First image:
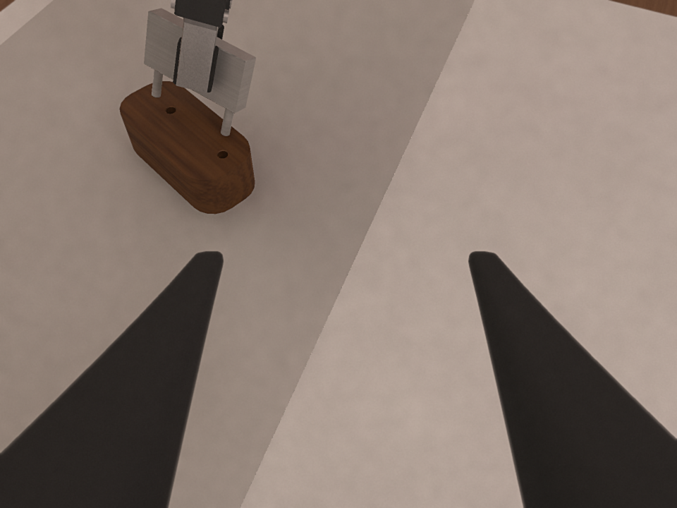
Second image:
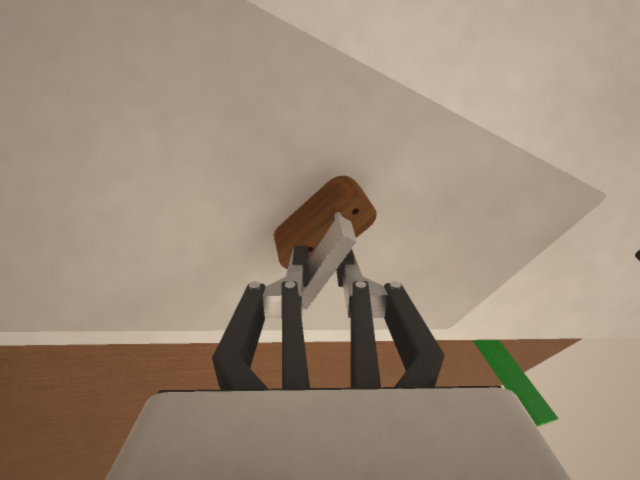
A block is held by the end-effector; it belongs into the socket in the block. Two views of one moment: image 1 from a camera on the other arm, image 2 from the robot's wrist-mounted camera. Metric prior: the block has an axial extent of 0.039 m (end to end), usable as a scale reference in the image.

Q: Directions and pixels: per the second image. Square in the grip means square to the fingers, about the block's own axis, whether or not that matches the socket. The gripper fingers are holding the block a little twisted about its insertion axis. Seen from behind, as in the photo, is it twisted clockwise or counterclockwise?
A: Clockwise
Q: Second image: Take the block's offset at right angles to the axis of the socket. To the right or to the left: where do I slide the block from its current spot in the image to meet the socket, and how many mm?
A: To the right, 8.1 mm
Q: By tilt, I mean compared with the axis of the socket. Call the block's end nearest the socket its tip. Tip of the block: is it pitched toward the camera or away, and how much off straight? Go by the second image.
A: Away, 20°
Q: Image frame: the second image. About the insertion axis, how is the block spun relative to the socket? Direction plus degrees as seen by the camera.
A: CCW 16°
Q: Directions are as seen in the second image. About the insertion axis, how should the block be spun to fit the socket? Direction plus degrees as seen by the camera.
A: CW 16°
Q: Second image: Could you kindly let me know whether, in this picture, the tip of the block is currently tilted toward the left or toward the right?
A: The tip is tilted toward the right.
